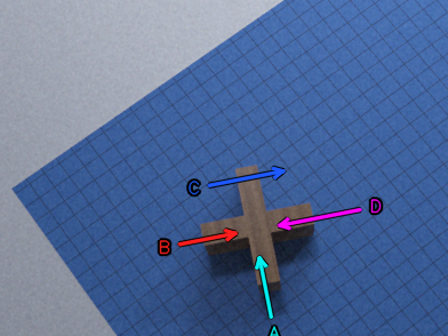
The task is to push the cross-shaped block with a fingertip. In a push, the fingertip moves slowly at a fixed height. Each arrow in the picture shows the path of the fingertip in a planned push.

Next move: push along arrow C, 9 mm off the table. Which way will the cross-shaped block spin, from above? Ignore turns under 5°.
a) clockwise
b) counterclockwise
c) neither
a
